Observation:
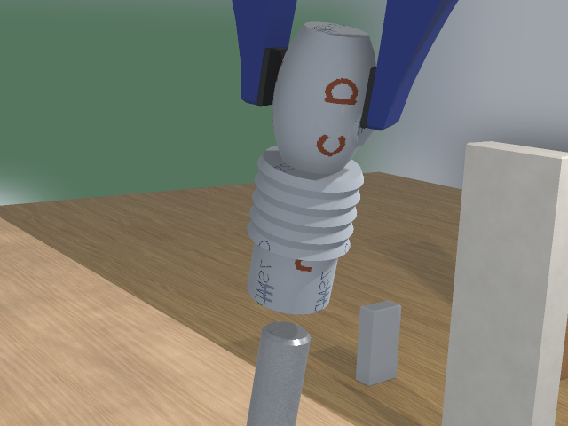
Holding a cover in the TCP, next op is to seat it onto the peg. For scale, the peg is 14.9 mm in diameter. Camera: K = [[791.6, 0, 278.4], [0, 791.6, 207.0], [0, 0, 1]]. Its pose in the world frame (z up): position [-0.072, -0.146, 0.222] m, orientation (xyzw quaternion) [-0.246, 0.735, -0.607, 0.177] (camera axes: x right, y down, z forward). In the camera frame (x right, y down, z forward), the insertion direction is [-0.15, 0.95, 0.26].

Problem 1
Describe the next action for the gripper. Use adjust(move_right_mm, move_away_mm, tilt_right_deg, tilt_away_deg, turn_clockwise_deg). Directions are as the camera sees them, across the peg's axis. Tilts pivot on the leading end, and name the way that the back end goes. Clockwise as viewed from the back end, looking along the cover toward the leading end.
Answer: adjust(1.4, -1.0, -1, 8, 0)
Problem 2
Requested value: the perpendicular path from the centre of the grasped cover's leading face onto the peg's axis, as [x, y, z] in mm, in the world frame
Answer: [-1.7, 0.1, -0.2]
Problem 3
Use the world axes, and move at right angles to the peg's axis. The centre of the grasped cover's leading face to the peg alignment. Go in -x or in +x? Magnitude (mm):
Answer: 1.7 mm -x
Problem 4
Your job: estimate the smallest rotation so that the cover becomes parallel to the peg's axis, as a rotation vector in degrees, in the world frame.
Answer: [6, 5, 1]
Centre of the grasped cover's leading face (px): (288, 293)
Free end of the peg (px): (286, 330)
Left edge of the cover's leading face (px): (247, 285)
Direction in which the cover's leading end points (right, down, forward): [-0.15, 0.91, 0.39]
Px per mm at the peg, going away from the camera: 1.4
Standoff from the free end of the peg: 11.4 mm
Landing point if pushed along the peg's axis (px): (282, 328)
